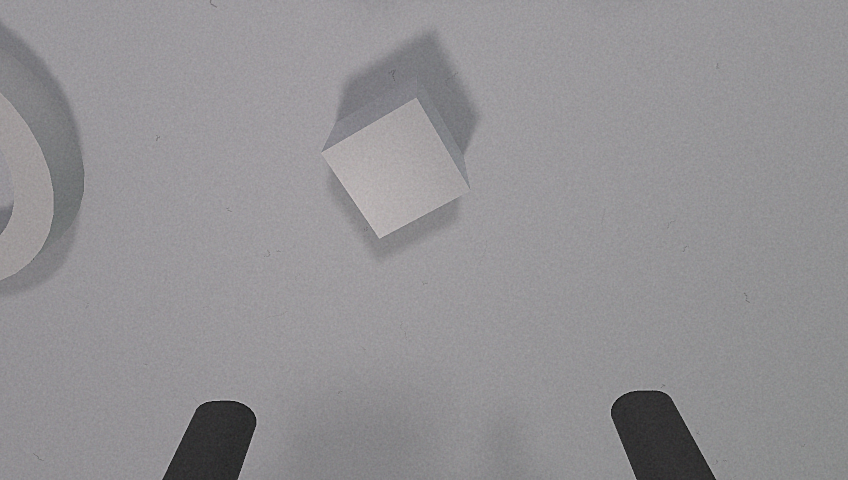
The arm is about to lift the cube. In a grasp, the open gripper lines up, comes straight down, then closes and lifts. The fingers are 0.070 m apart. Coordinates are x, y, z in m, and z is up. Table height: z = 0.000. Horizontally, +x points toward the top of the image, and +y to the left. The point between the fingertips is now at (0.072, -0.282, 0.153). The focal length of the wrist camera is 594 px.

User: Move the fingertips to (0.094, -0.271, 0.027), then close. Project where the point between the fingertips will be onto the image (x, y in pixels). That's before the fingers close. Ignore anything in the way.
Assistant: (397, 128)

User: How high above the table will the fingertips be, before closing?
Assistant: 0.027 m

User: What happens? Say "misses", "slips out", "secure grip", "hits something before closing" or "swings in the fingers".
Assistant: slips out

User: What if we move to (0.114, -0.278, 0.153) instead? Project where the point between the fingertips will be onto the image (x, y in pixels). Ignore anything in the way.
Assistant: (409, 219)

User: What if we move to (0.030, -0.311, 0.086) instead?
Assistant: (515, 367)

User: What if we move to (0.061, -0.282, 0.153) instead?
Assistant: (432, 454)

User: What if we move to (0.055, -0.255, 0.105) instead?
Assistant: (332, 340)

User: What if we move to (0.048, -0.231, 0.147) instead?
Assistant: (205, 477)

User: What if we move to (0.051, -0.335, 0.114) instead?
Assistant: (623, 370)
